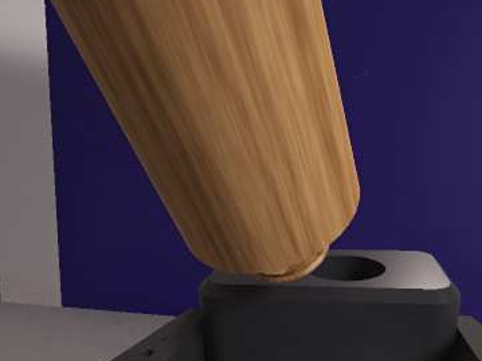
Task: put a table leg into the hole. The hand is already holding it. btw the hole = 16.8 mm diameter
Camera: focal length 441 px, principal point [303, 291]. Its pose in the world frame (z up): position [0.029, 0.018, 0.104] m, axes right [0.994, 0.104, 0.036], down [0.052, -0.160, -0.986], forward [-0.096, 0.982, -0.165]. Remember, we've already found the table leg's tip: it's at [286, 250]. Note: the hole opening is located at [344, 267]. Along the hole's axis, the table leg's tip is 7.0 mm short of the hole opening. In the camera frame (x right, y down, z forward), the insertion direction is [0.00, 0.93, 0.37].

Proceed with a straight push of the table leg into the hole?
Not yet. Tilt the table leg's tail end 12° right and 30° away from the camera, pivoting on its tip. Move the table leg 11.0 mm right and 12.1 mm away from the camera. Then push it straight in.
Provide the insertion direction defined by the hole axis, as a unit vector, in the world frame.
[0.02, 0.21, -0.98]
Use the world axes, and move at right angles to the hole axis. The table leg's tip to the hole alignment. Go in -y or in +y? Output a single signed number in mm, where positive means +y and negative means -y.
12.5
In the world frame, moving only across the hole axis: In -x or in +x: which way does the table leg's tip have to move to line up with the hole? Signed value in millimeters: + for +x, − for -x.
10.0
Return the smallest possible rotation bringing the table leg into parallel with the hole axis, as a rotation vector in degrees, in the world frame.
[-31, 10, 2]
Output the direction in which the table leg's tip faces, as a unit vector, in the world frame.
[0.18, 0.67, -0.72]
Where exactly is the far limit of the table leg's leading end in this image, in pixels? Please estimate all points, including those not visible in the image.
[284, 222]
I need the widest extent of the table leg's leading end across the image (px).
83 px
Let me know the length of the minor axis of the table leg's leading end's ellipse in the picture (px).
57 px
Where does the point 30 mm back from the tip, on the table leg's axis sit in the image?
[224, 84]
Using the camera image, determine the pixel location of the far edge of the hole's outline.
[342, 255]
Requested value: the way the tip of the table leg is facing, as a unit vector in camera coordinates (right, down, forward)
[0.22, 0.61, 0.76]
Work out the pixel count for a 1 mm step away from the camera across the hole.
1.5
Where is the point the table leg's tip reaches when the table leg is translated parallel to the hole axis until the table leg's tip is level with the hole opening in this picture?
[287, 287]
